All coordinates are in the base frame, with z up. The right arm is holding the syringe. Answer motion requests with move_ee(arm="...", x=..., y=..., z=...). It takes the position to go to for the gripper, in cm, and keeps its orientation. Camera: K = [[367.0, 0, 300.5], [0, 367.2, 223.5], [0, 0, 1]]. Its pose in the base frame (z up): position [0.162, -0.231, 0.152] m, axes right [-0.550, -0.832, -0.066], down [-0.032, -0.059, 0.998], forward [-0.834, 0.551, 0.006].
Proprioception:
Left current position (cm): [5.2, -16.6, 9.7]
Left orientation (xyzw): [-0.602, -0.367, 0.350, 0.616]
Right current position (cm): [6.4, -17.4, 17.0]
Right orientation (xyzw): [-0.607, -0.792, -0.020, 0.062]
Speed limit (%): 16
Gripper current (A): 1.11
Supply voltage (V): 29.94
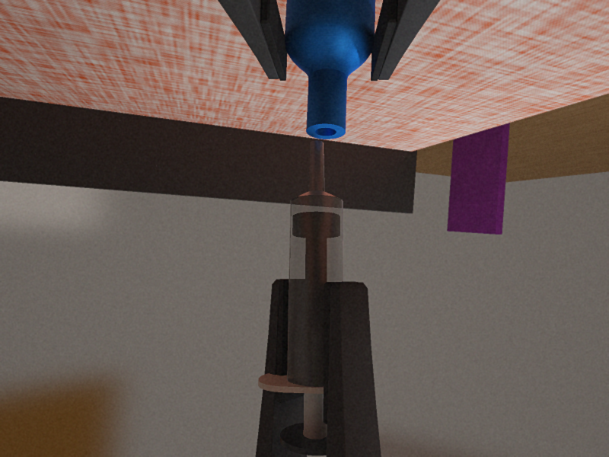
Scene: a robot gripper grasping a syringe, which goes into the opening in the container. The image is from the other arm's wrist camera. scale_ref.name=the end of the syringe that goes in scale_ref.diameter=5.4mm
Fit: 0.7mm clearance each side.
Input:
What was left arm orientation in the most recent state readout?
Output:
[-0.602, -0.367, 0.350, 0.616]
